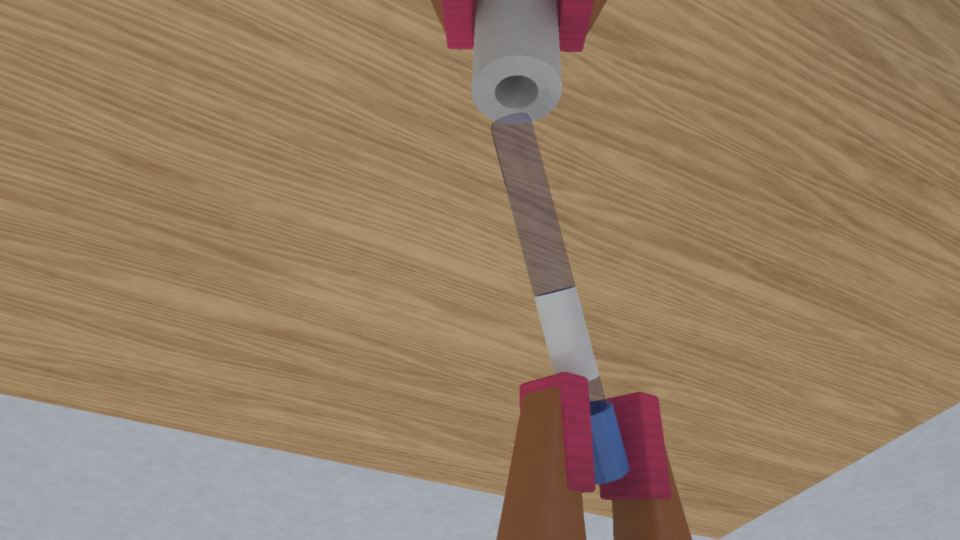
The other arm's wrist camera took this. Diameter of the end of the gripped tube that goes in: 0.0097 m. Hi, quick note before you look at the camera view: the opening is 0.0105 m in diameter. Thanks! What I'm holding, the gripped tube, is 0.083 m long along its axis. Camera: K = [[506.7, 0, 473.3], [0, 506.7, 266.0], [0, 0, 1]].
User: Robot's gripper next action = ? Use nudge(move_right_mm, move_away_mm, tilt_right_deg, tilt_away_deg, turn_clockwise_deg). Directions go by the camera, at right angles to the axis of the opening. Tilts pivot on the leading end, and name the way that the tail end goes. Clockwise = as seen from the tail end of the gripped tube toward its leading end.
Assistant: nudge(1.6, -0.3, -15, -26, 0)
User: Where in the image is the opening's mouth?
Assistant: (516, 92)
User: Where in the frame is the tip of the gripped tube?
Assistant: (509, 120)
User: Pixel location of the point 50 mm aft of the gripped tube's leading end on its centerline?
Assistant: (564, 328)
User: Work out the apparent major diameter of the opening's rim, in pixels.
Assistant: 44 px
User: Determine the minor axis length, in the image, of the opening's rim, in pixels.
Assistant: 33 px
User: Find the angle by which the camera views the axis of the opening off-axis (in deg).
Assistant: 44°
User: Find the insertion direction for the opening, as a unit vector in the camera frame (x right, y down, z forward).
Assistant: [0.04, -0.89, 0.46]
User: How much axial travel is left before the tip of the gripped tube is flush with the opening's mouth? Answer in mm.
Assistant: 8.5 mm
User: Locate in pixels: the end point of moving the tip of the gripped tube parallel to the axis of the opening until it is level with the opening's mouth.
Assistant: (509, 93)
